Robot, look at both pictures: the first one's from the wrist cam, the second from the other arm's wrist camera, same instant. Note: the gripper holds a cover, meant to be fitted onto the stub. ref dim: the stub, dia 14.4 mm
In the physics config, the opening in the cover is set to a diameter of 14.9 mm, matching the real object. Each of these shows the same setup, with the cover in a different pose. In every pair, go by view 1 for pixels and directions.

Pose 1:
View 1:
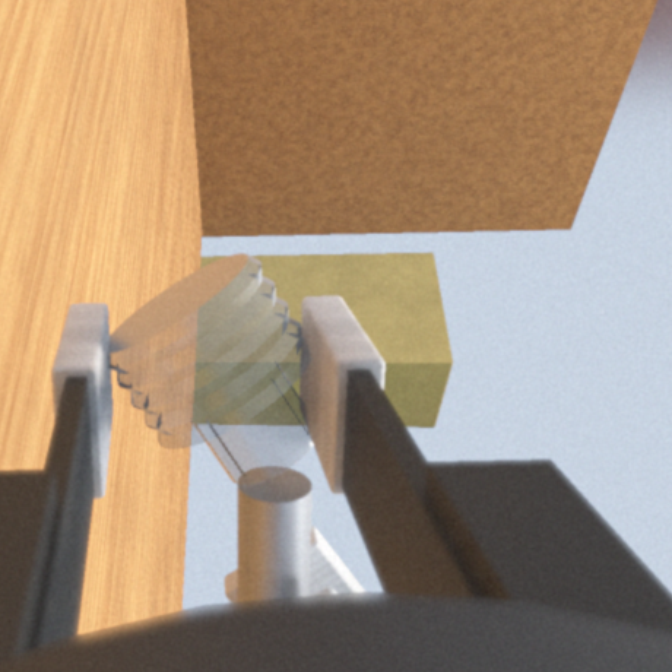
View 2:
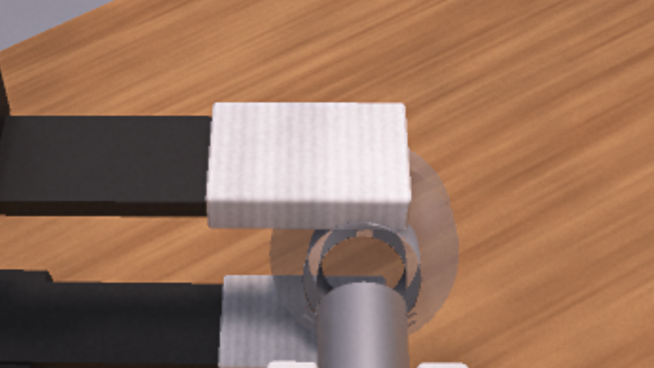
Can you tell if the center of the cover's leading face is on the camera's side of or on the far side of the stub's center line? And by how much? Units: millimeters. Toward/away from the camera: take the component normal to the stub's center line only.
0.0 mm

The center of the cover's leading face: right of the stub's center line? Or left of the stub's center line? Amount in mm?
Left, 0.1 mm

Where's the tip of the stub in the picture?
(274, 483)

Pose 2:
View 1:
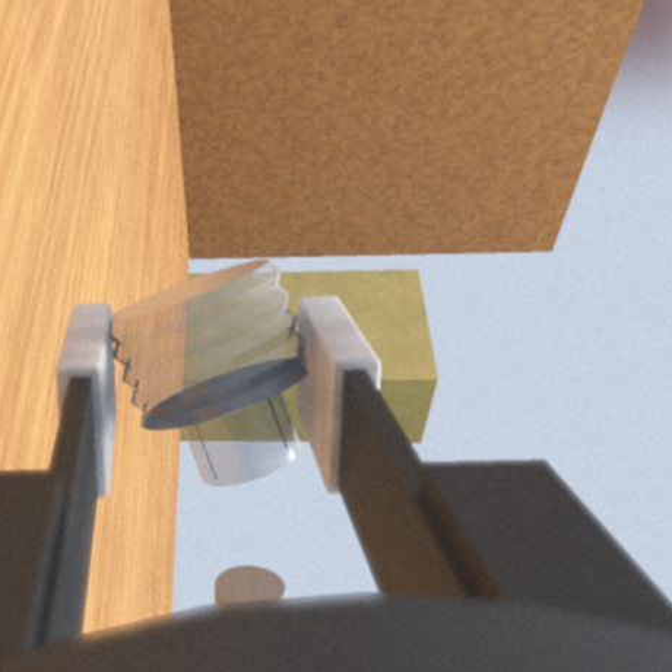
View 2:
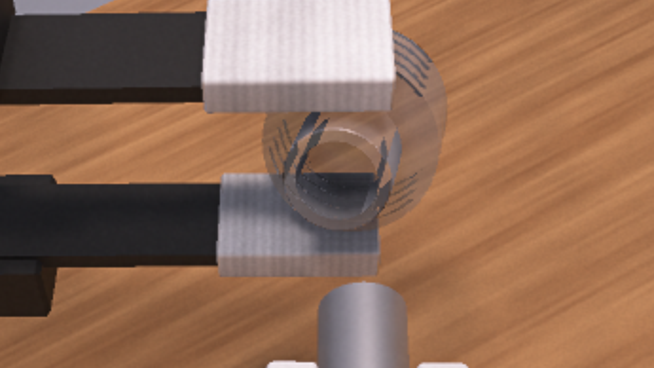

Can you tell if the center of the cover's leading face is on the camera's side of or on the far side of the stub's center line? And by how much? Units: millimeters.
Camera's side, 4.1 mm

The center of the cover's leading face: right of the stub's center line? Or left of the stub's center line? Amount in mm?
Right, 0.2 mm

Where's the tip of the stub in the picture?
(249, 585)

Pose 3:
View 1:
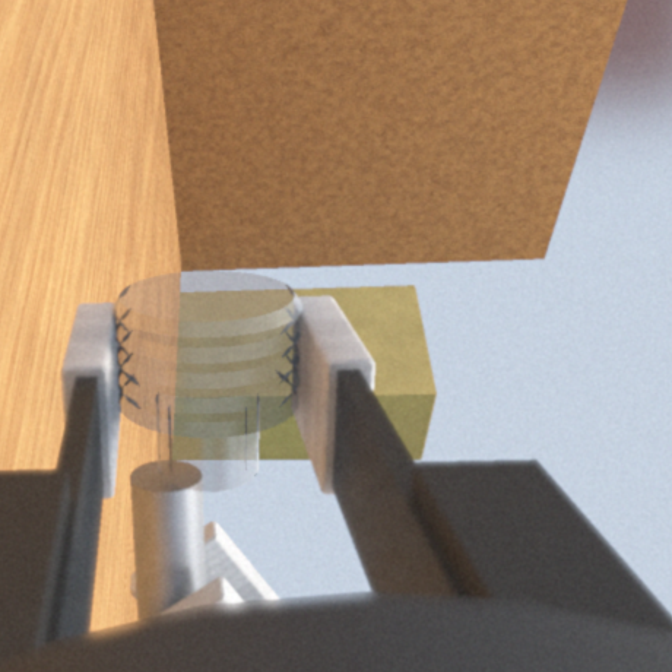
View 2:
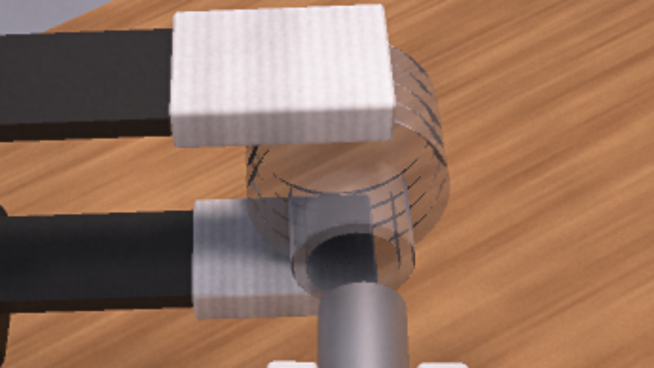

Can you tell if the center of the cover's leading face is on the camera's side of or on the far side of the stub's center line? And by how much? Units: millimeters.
Camera's side, 1.6 mm

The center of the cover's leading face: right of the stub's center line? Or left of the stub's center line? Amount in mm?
Right, 8.3 mm

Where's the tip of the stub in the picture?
(165, 475)

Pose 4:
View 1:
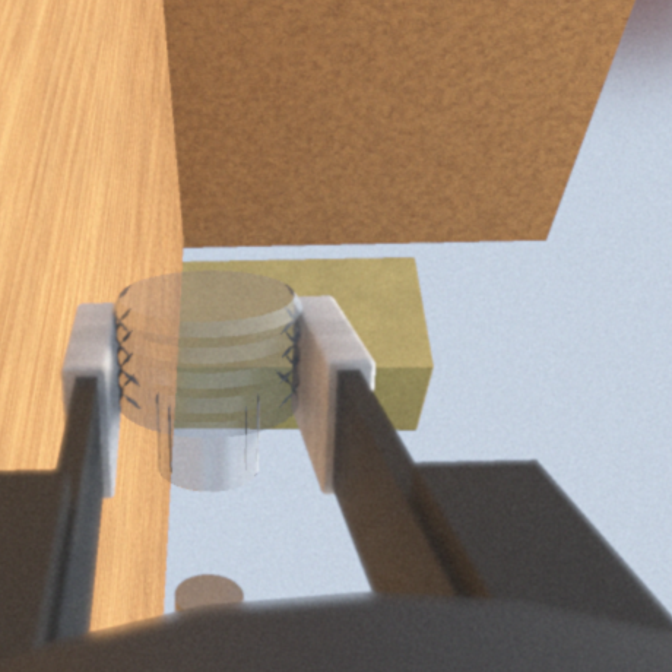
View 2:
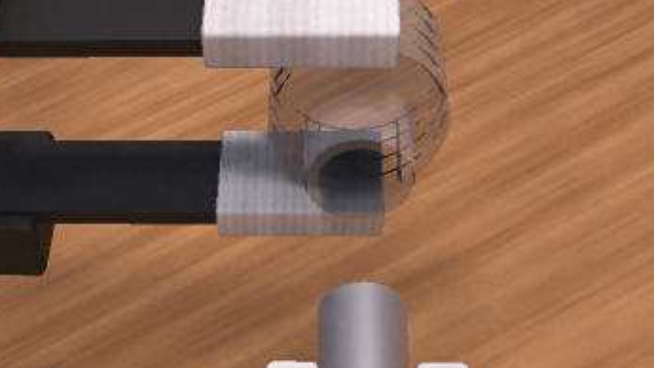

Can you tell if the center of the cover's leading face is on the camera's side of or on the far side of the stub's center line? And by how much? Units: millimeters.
0.0 mm

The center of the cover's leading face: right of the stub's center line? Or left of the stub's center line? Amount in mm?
0.0 mm

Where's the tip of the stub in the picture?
(209, 595)

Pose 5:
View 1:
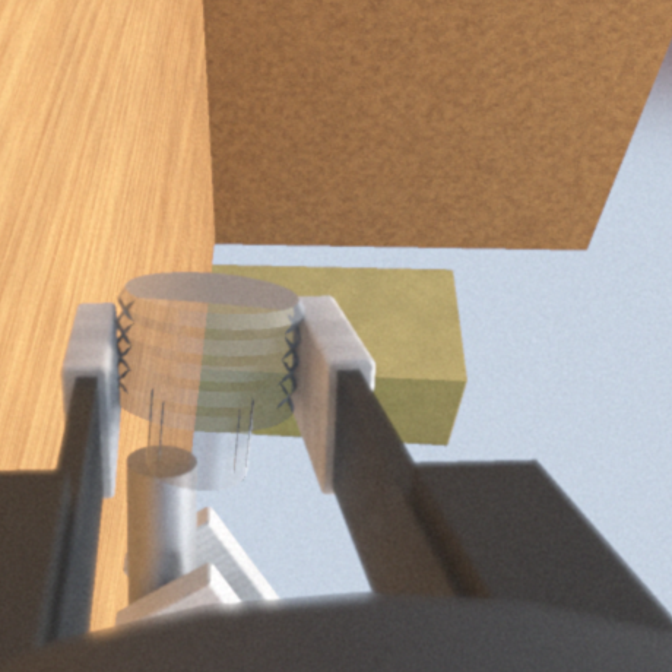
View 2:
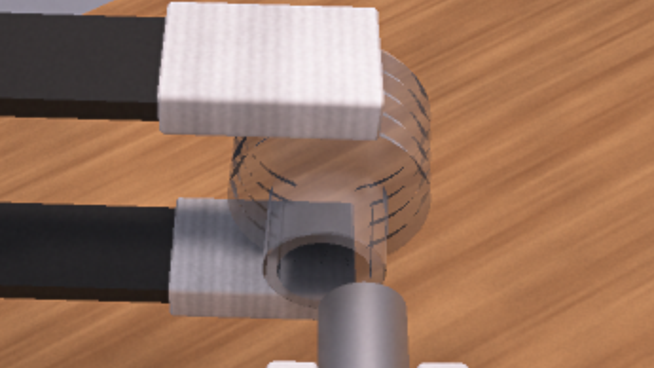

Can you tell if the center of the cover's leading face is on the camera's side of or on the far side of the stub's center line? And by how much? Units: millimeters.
Camera's side, 6.5 mm

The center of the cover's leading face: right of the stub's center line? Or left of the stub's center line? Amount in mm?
Right, 6.8 mm

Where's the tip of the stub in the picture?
(161, 461)

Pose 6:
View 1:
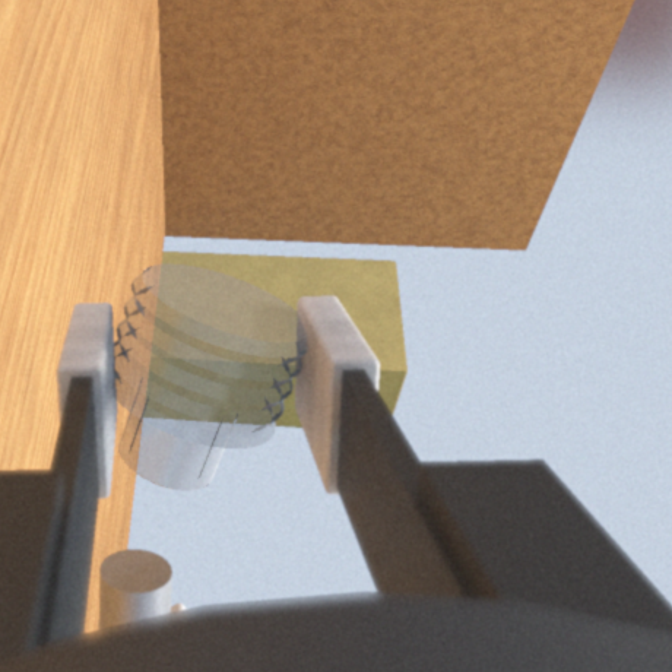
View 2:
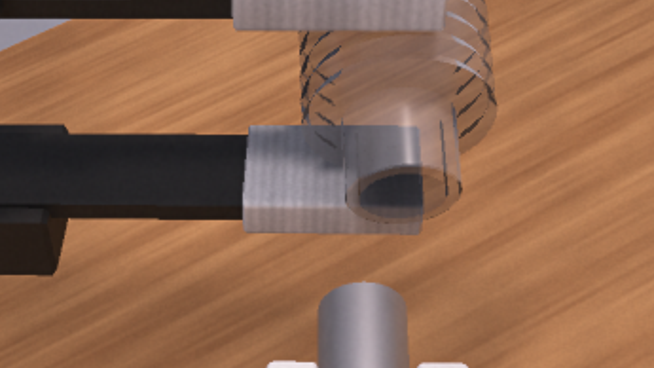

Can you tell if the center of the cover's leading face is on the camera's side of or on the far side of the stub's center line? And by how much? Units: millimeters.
Far side, 7.1 mm

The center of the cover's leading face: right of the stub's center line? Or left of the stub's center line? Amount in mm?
Right, 5.0 mm

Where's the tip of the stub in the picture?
(135, 570)
